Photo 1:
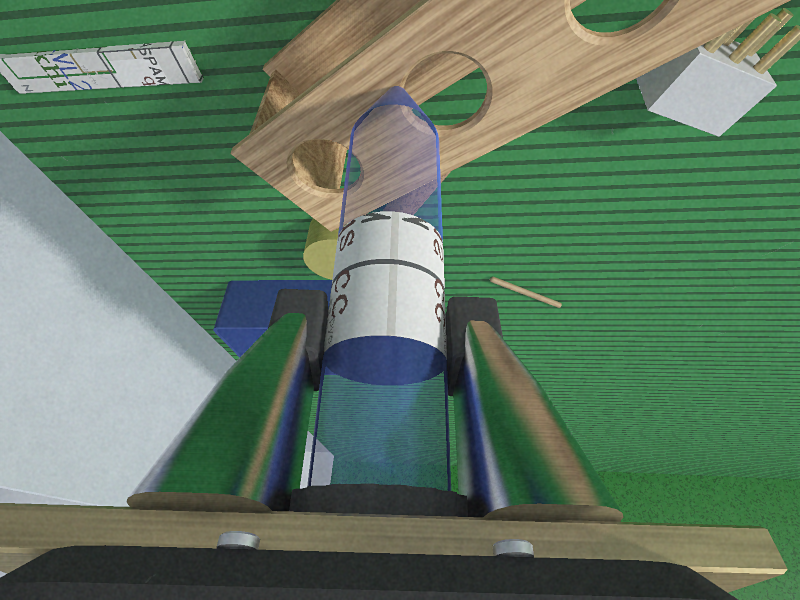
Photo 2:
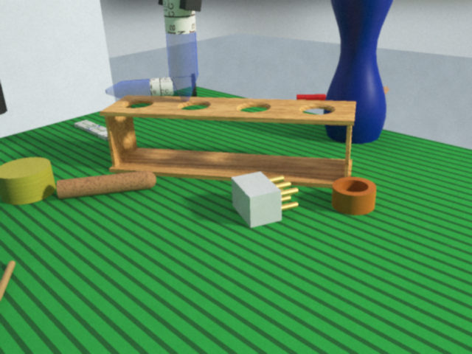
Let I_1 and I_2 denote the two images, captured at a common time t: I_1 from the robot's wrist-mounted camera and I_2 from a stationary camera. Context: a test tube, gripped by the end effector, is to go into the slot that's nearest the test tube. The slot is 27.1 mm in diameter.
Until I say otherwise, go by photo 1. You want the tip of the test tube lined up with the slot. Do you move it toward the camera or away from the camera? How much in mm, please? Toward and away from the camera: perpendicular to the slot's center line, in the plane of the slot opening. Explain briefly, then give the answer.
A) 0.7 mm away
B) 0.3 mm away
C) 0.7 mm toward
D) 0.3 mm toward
Photo 1: tip at (396, 95), slot at (445, 97)
Photo 2: tip at (185, 100), slot at (194, 105)
Let g be the gap along the axis, d the offset away from photo 1's camera, and s the offset to the right in photo 1
s ≈ -15.6 mm
In photo 1 it looks -1.1 mm out along the axis: 0.56 g + 0.83 d + 0.07 s = -1.1
In photo 2 it looks 4.9 mm out along the axis: 0.96 g - 0.15 d - 0.24 s = 4.9
Solving: g = 1.1 mm, d = -0.7 mm
Final answer: A
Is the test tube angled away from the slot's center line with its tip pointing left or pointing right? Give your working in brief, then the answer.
Tip at (396, 95)
50 mm back along its center line: (391, 211)
If it were straight, that would be at (384, 211)
The difference has a component of 7.1 px right
At about 3.8 px/mm, that's 7.1 / 3.8 = 1.9 mm
Its back end leans asin(1.9 / 50) = 2° that way, so its tip points left
Final answer: left
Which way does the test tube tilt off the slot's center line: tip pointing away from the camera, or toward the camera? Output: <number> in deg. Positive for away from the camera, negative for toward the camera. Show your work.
Tip at (396, 95)
50 mm back along its center line: (391, 211)
If it were straight, that would be at (384, 211)
The difference has a component of 0.1 px toward the camera
At about 2.63 px/mm, that's 0.1 / 2.63 = 0.0 mm
Its back end leans asin(0.0 / 50) = 0° that way
Final answer: 0
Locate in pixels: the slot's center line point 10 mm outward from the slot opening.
(444, 117)
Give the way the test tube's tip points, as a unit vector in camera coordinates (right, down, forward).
[0.02, -0.85, 0.52]
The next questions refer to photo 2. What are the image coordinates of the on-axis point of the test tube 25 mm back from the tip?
(183, 73)
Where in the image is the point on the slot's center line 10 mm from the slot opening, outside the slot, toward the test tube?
(193, 94)
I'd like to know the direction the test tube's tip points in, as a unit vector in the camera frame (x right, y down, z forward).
[0.02, 0.89, 0.45]
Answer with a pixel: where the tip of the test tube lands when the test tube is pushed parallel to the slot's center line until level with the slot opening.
(185, 101)
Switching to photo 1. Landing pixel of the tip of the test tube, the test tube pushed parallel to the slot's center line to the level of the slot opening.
(397, 93)
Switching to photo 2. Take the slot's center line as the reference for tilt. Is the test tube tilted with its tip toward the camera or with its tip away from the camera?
It's tilted 2° with its tip away from the camera.
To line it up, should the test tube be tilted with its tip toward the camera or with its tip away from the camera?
Tilt it 2° with its tip toward the camera.
